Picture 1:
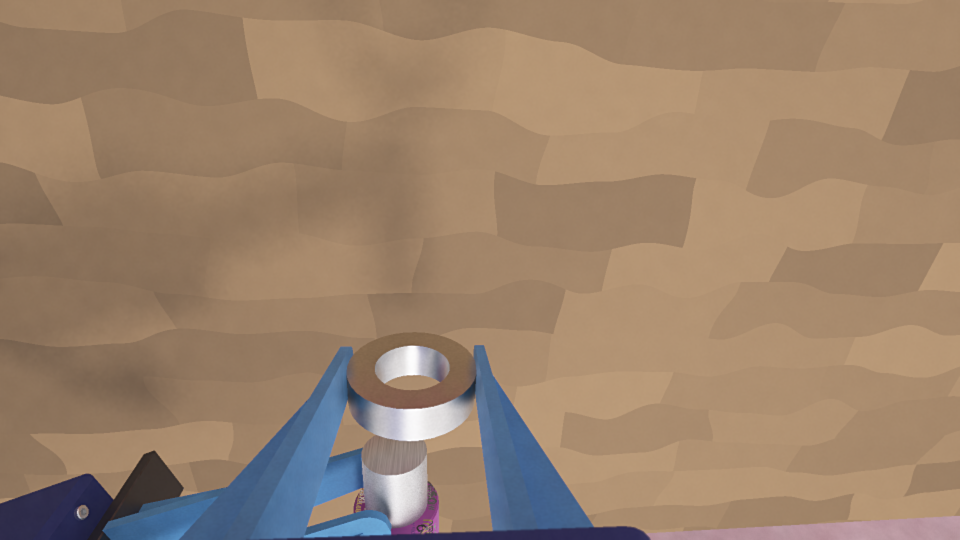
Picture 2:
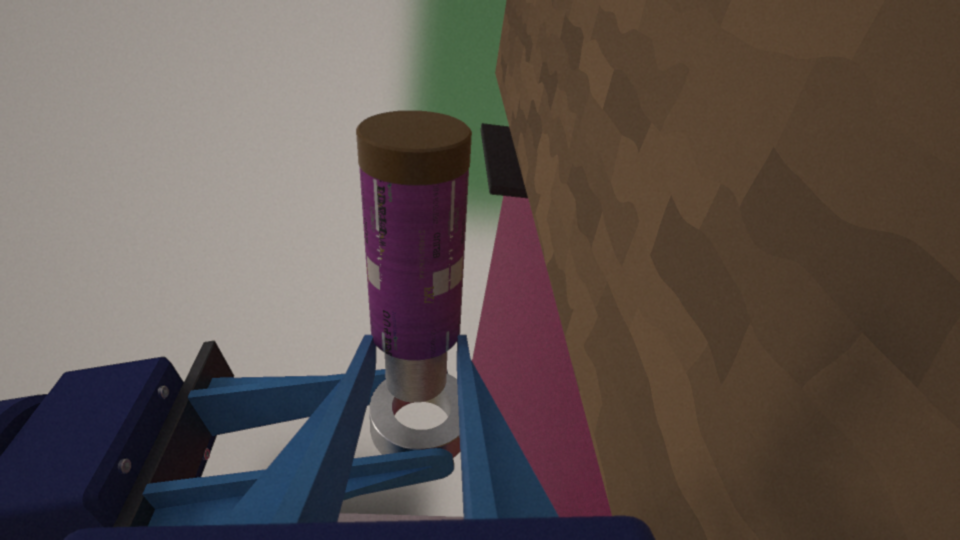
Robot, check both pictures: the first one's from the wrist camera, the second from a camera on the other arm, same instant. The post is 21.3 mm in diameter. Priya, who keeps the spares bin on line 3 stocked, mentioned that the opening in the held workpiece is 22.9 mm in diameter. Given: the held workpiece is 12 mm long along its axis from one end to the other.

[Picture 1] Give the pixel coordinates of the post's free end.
(394, 451)
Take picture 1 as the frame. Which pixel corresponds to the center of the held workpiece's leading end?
(412, 396)
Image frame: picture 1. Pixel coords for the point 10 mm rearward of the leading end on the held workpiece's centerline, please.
(412, 370)
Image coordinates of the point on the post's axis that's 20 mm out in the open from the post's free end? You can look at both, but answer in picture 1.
(392, 401)
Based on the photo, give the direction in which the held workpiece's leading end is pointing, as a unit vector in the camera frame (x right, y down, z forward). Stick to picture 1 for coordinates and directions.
[-0.06, 0.90, 0.43]
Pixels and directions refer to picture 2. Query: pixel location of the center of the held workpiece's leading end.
(421, 405)
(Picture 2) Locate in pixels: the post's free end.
(416, 379)
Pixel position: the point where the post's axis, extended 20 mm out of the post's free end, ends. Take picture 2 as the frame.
(416, 417)
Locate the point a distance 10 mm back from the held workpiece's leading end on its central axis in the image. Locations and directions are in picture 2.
(421, 421)
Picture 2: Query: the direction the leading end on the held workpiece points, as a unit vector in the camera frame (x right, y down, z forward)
[0.09, -0.81, -0.58]
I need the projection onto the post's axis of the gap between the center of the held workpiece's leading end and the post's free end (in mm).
20
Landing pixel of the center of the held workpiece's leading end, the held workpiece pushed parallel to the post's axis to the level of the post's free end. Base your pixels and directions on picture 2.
(421, 366)
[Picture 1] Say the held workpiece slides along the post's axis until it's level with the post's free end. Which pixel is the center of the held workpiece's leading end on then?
(413, 446)
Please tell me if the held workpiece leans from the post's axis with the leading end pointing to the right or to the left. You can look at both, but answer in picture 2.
right
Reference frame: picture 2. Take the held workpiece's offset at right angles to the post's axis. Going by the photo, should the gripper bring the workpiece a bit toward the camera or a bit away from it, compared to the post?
A bit toward the camera, 6 mm.
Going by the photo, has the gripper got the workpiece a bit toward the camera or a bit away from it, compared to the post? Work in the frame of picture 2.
A bit away from the camera, 6 mm.
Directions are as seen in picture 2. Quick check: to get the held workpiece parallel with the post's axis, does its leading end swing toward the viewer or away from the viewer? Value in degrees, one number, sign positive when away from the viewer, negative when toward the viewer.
+1
